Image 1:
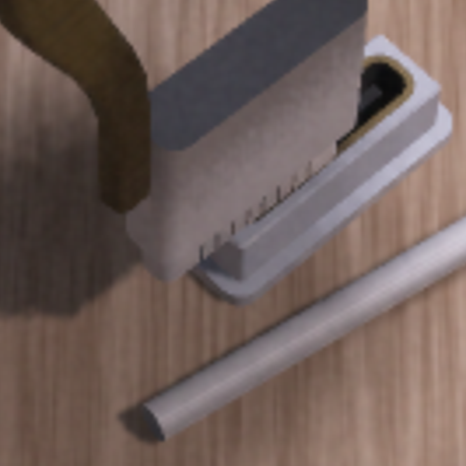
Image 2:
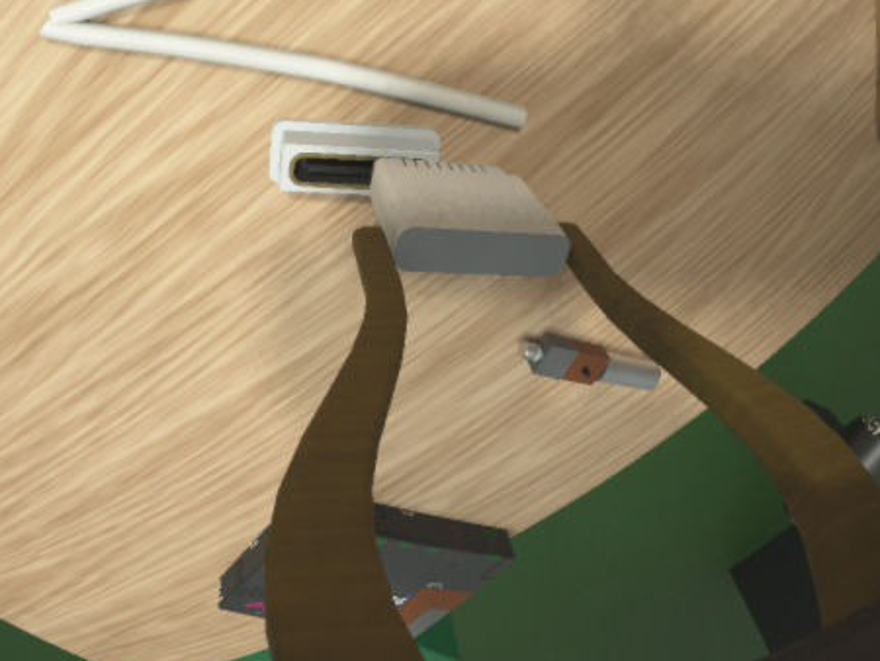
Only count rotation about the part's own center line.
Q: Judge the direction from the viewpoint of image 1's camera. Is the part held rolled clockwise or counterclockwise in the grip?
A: clockwise
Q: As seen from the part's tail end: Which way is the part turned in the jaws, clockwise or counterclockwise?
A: clockwise
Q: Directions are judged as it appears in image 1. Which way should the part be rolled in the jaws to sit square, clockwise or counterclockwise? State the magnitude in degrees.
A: counterclockwise, 4°
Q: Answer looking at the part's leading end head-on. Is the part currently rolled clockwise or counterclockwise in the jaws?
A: counterclockwise
